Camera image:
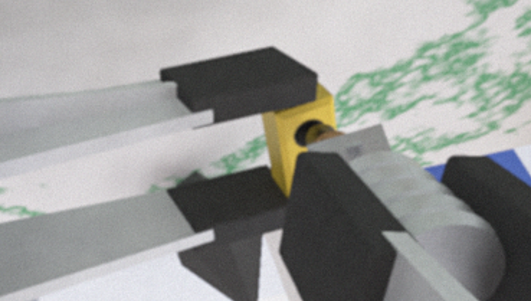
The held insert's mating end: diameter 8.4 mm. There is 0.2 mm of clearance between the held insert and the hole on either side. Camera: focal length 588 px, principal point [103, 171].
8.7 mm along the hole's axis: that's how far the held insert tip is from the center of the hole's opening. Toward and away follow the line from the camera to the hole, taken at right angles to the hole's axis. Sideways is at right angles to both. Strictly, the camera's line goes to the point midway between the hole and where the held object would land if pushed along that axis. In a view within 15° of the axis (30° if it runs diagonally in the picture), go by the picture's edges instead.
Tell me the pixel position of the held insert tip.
[320, 137]
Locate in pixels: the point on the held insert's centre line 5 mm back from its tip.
[326, 144]
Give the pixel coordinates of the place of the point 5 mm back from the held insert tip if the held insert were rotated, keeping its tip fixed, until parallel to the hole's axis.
[328, 146]
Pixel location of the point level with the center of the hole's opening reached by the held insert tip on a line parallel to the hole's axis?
[307, 122]
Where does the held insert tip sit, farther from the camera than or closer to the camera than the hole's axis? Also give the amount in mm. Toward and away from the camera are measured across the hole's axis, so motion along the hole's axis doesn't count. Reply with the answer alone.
3.7 mm closer
